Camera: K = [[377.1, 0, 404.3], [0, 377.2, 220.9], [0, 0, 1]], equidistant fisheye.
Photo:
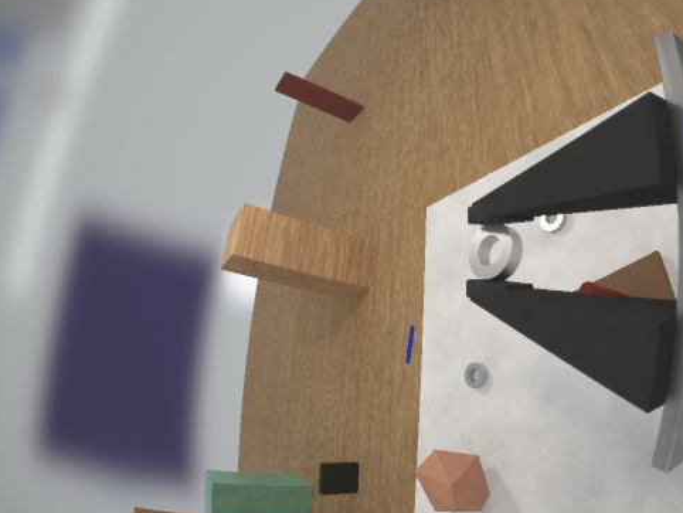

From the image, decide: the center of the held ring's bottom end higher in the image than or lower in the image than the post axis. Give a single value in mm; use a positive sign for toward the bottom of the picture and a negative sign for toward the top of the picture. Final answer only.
-4

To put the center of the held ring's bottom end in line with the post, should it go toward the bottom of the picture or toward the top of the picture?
down

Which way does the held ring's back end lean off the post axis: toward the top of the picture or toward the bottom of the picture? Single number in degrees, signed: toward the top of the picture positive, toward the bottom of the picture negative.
0

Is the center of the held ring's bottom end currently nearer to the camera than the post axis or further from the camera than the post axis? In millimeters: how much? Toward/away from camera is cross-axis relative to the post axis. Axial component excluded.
further, 1 mm

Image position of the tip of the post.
(586, 290)

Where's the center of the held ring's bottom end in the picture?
(500, 254)

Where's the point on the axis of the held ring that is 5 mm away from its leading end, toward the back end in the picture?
(493, 251)

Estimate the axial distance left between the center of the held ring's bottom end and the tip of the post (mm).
81 mm

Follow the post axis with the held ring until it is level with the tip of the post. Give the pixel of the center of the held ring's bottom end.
(587, 284)

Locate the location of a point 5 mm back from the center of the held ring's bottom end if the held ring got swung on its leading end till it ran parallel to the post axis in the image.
(493, 251)

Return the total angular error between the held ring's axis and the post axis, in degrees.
0°
